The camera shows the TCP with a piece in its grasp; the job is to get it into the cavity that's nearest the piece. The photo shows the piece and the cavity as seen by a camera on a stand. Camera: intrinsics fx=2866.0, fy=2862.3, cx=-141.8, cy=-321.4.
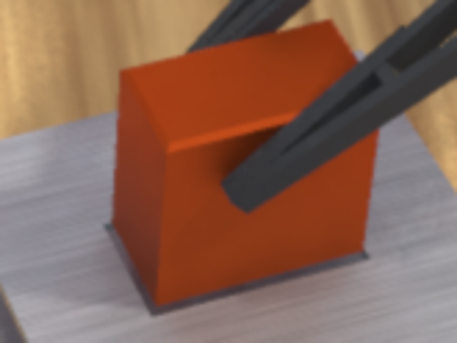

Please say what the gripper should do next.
It's lined up and straight, so guide it straight in.
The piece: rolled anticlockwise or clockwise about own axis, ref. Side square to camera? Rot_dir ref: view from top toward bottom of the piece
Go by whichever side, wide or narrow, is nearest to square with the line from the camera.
anticlockwise
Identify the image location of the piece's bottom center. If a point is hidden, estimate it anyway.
(236, 240)
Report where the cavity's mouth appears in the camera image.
(235, 241)
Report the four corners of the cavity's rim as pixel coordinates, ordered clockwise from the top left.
(102, 224), (315, 169), (370, 258), (151, 317)
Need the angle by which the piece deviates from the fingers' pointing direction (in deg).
48.7
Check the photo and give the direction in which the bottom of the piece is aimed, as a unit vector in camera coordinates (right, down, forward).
[0.01, 0.80, 0.60]
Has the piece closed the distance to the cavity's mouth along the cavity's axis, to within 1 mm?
yes
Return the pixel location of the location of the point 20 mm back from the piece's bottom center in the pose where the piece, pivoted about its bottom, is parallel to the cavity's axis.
(244, 151)
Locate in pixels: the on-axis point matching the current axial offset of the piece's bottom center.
(235, 240)
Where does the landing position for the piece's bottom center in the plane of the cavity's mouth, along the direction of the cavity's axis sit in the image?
(236, 241)
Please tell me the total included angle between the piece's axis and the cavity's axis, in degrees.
0.1
